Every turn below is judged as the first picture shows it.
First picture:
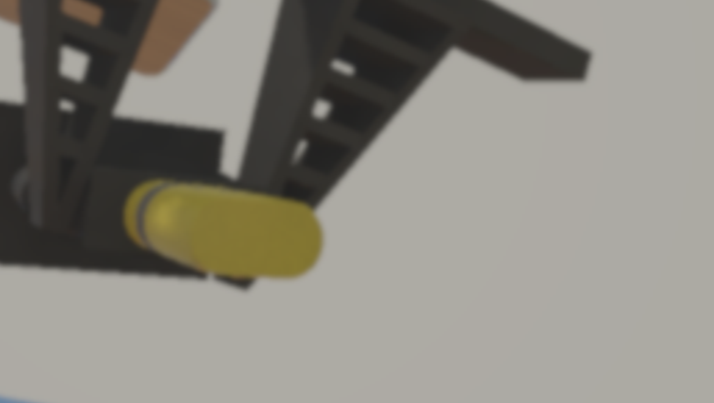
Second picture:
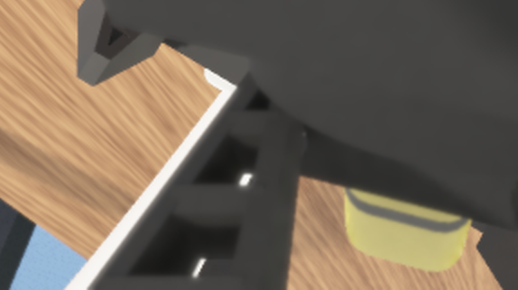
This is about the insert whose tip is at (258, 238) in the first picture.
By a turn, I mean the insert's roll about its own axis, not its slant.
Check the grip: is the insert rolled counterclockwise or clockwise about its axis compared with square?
Counterclockwise
